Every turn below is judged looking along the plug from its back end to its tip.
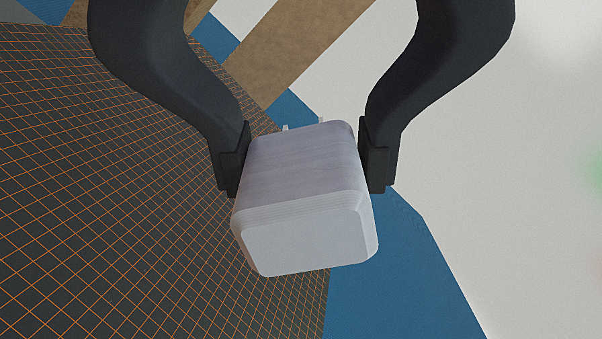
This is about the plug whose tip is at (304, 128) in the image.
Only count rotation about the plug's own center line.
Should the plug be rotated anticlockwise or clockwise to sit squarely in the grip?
Clockwise
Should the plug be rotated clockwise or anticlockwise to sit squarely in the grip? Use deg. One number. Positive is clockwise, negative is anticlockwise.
11
